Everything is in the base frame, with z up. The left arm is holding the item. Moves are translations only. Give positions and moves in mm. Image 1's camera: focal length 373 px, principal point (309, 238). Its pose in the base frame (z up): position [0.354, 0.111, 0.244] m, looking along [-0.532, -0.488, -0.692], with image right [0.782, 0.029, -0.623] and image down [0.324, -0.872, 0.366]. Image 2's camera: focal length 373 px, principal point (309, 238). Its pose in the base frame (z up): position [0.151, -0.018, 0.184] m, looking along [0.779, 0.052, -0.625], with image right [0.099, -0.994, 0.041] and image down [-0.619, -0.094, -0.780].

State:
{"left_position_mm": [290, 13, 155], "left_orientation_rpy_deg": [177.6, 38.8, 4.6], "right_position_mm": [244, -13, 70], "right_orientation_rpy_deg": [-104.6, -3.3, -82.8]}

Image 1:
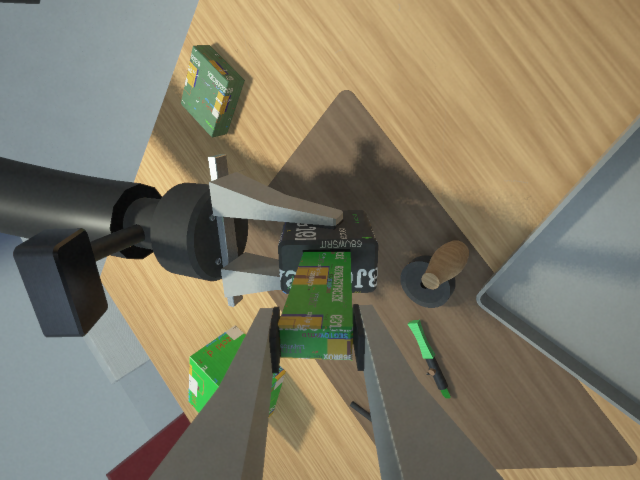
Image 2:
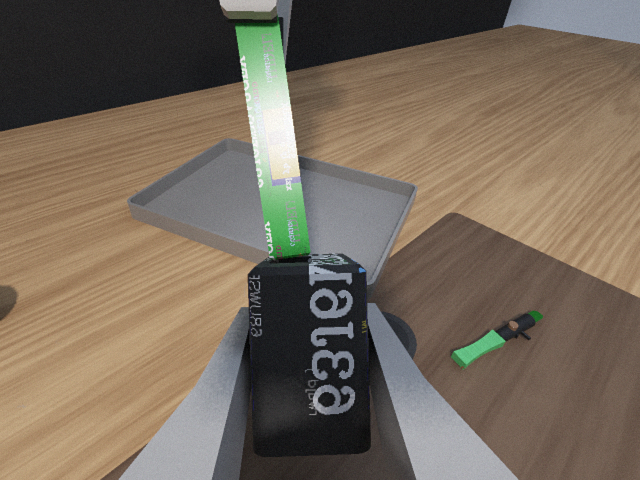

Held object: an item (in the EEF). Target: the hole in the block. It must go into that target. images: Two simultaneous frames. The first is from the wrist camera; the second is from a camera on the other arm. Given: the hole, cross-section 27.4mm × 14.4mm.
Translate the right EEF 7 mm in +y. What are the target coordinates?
[244, -6, 70]
